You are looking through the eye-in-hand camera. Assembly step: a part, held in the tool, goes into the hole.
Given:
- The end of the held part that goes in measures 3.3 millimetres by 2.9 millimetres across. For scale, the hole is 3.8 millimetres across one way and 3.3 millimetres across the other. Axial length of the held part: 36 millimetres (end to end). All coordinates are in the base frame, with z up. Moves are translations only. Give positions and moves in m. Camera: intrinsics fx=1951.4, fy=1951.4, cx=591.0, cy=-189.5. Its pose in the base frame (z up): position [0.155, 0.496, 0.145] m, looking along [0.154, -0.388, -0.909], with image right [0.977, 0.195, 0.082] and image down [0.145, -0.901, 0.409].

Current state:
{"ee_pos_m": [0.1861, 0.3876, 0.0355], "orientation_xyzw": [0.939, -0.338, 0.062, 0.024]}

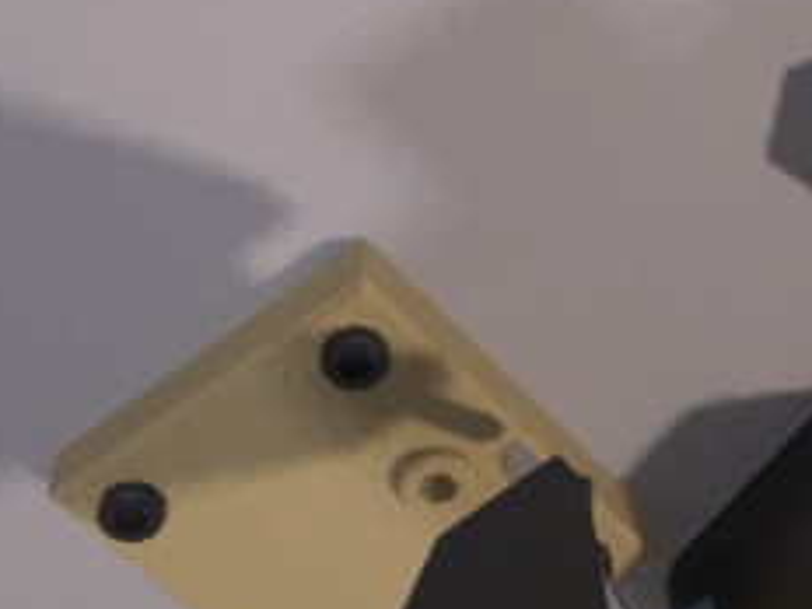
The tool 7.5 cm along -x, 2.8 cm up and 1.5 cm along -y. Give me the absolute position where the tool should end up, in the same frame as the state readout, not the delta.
[0.1111, 0.3726, 0.0635]
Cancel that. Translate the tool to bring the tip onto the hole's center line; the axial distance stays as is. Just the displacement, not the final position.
[-0.0057, -0.0064, 0.0000]
